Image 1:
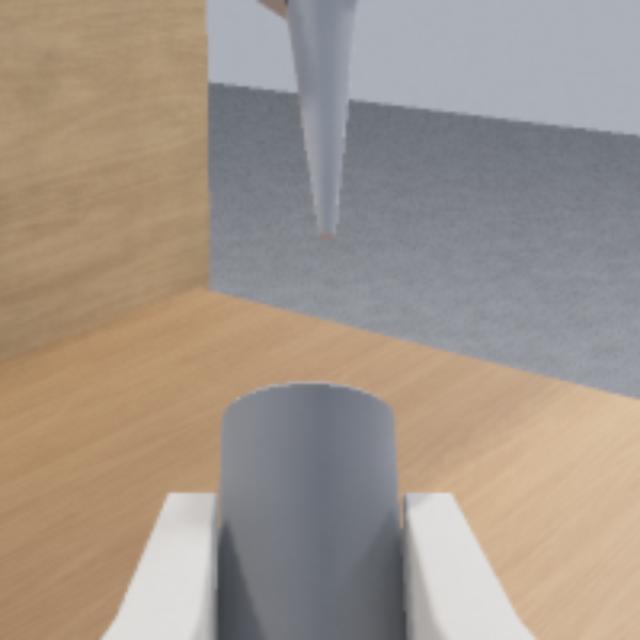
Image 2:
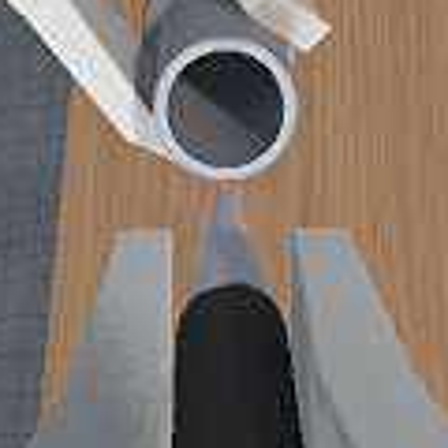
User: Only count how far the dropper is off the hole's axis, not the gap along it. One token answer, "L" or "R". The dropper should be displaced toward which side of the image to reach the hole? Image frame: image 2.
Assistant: R
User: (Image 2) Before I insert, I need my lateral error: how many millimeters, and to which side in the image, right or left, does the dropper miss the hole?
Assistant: 0.9 mm, left
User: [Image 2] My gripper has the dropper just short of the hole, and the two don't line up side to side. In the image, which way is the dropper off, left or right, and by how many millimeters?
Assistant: Left, 0.9 mm
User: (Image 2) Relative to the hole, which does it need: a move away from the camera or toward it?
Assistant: toward
